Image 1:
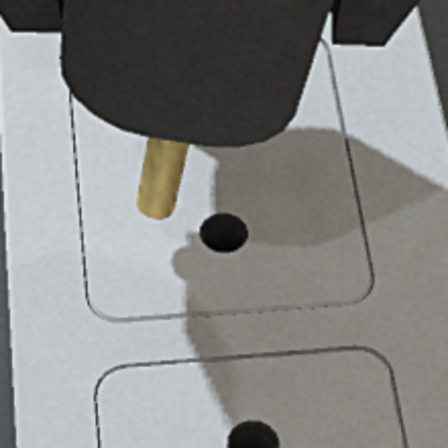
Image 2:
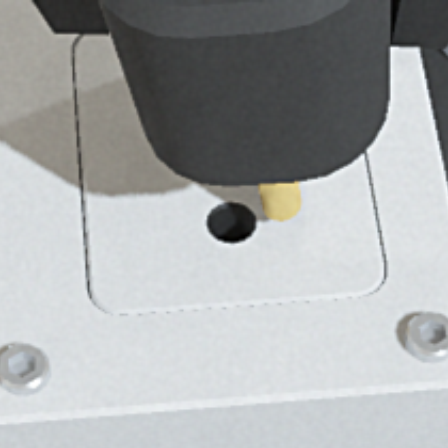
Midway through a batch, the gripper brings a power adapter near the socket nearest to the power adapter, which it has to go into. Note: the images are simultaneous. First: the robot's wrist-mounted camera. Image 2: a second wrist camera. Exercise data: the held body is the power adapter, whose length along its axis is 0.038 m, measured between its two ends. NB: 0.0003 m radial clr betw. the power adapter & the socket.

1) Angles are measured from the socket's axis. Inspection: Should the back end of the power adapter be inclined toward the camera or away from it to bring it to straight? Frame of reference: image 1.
The back end should be inclined 7° toward the camera.
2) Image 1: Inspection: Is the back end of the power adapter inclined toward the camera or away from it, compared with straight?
The back end is inclined 7° away from the camera.
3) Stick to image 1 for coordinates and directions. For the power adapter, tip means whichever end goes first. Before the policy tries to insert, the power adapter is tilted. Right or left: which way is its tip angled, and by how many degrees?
Left, 9 degrees
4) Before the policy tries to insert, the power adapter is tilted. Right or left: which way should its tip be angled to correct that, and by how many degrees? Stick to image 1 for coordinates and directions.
Right, 9 degrees
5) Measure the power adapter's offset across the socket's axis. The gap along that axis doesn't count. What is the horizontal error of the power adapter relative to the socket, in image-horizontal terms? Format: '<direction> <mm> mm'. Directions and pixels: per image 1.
left 6.7 mm
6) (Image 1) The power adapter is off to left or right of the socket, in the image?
Left
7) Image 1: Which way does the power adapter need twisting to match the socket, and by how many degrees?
Counterclockwise, 8°
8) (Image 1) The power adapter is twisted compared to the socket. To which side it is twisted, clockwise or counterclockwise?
Clockwise
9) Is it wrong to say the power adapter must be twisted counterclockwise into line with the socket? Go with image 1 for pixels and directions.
No
